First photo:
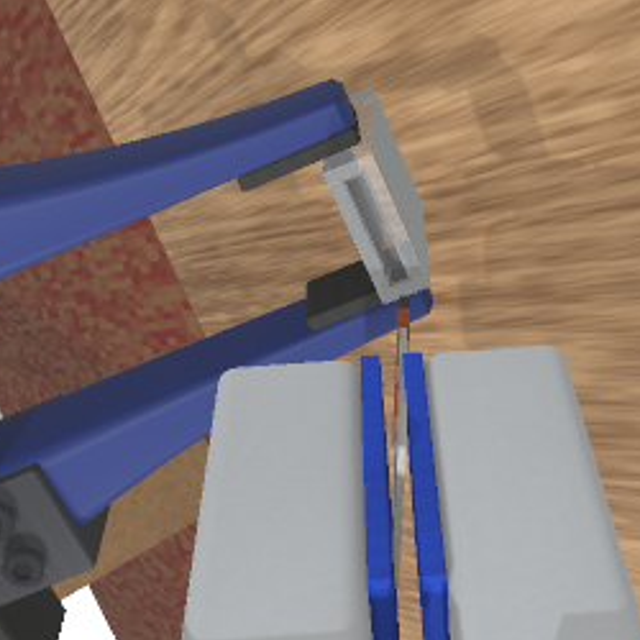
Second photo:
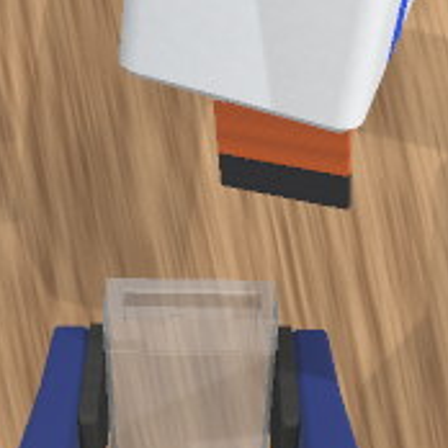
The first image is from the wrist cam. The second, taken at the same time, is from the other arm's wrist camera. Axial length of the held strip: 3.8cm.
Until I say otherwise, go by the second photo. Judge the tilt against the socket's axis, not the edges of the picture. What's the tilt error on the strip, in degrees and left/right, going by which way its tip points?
6° right
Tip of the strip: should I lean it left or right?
Left.
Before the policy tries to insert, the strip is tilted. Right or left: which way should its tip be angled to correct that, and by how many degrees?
Left, 6 degrees
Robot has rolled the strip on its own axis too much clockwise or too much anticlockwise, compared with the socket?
clockwise
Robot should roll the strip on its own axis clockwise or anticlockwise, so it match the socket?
anticlockwise
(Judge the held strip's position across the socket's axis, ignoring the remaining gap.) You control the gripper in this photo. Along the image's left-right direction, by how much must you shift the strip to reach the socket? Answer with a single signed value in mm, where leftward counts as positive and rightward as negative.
+9.3 mm
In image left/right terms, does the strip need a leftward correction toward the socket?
Yes
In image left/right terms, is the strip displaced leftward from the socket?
No
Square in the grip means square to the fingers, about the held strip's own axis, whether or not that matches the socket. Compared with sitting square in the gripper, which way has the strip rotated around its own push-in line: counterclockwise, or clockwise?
It has rotated clockwise, by 6 degrees.
